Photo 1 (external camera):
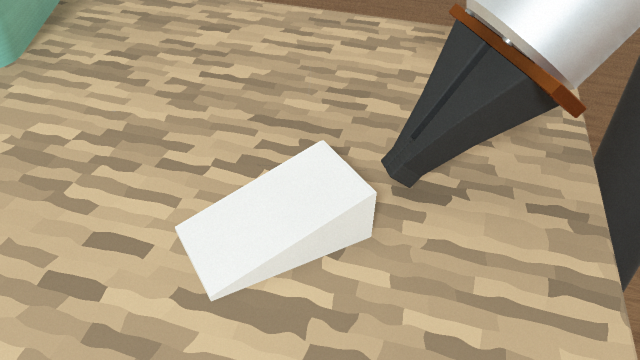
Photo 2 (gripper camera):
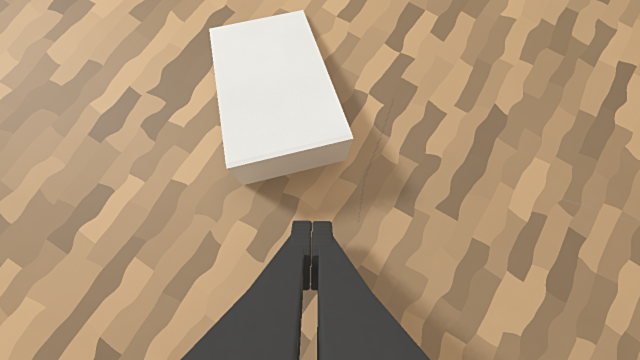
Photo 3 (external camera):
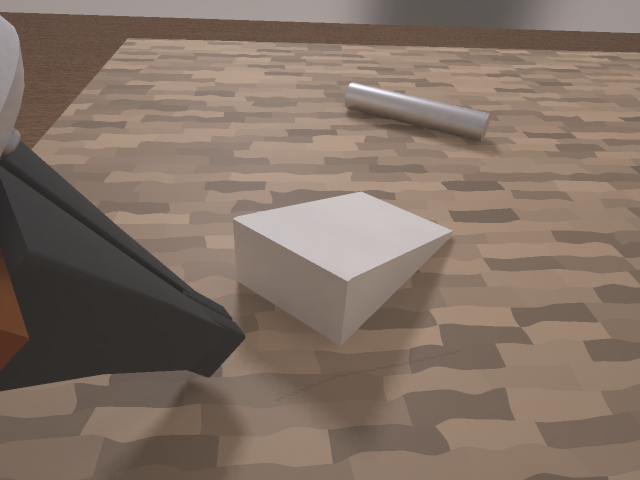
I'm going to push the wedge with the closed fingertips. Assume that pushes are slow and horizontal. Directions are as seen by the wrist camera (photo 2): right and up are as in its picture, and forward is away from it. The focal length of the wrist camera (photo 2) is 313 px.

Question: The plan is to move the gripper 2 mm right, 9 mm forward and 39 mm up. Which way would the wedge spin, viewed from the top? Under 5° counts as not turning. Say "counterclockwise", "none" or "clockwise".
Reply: counterclockwise

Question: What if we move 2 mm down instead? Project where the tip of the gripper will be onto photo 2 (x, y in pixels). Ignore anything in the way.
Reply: (311, 243)

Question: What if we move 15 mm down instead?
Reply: (311, 273)

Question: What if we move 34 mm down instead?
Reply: (311, 322)

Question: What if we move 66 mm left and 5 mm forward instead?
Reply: (153, 234)

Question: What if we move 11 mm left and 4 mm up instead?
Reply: (284, 228)
